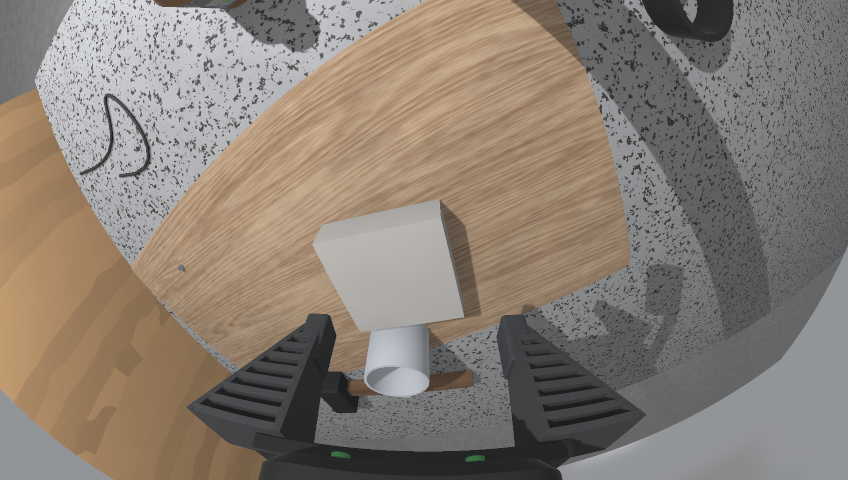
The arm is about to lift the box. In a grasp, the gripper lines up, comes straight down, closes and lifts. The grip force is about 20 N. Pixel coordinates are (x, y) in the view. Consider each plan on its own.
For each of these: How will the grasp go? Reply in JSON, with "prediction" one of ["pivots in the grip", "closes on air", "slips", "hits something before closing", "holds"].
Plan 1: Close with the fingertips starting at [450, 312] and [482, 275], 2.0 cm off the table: {"prediction": "slips"}
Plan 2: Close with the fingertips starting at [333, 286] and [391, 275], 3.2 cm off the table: {"prediction": "hits something before closing"}
